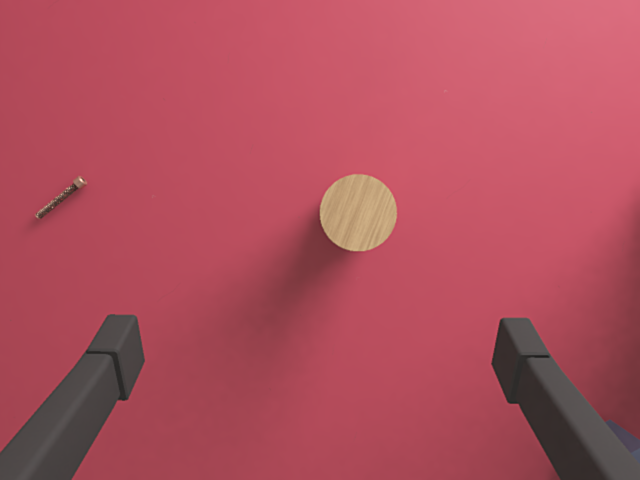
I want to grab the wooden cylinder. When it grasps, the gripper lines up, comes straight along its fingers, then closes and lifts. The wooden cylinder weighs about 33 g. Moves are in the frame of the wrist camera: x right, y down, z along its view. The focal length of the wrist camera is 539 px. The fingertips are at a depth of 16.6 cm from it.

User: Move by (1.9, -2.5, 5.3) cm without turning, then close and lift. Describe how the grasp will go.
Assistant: The fingers miss it, and close on air.
